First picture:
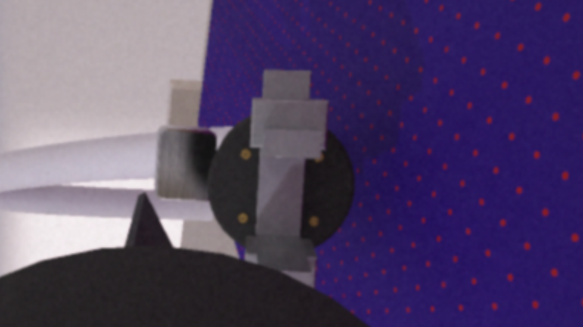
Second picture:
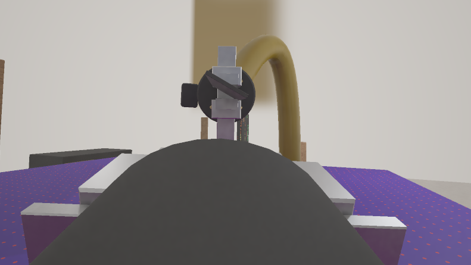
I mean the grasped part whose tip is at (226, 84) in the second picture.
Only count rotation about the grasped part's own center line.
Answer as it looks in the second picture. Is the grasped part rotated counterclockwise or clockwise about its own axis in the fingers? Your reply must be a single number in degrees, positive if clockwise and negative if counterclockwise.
29

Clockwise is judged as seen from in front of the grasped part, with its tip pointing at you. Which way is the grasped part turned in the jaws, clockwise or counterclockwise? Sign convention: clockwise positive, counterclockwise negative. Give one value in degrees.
29

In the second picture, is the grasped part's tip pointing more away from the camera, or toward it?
Toward

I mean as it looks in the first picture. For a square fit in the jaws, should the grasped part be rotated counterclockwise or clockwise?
Clockwise
